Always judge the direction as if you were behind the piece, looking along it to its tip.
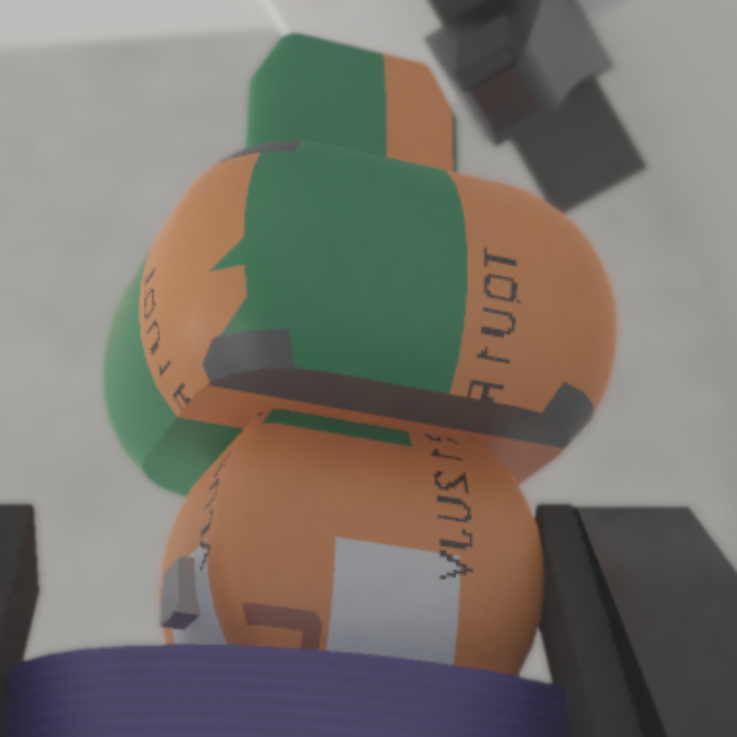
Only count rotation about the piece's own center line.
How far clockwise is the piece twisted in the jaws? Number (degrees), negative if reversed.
19.9

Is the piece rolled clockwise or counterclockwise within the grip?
Clockwise
